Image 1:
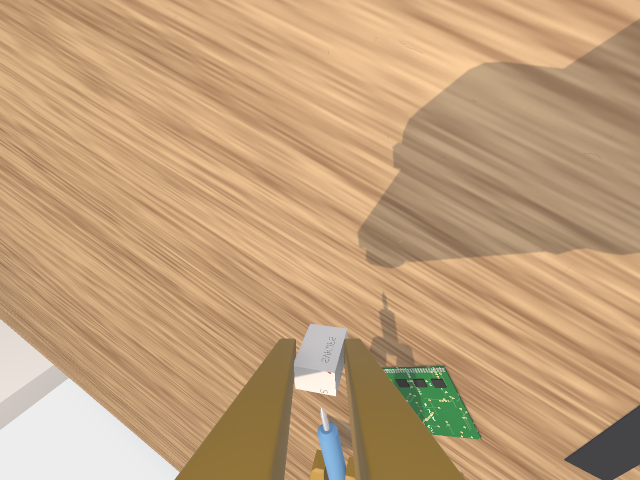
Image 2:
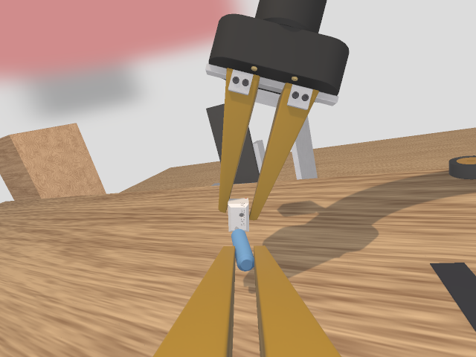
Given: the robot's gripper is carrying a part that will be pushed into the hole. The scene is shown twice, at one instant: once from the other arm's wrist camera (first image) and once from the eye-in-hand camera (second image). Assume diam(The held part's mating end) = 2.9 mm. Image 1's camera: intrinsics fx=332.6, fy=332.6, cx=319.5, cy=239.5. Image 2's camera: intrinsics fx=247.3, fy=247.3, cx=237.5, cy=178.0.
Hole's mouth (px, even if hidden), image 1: (327, 379)
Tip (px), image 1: (321, 406)
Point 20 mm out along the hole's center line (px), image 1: (329, 408)
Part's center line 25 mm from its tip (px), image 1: (330, 442)
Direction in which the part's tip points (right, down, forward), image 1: [-0.18, -0.91, -0.37]
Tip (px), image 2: (236, 226)
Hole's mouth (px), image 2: (241, 215)
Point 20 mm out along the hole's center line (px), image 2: (241, 225)
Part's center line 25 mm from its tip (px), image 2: (240, 241)
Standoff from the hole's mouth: 20 mm
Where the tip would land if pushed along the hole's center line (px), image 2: (236, 216)
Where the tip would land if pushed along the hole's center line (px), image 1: (318, 376)
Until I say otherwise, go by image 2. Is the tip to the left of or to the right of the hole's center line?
Left
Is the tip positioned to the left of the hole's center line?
Yes
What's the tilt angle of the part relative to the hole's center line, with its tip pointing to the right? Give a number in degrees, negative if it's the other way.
-7
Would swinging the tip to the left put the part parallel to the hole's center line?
No
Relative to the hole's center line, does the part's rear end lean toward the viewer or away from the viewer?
Toward
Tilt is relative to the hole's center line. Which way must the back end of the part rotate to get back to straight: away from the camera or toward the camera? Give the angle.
Away from the camera, 3°
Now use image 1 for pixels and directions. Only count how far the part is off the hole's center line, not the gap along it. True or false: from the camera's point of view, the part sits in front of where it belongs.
False
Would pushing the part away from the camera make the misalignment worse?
Yes
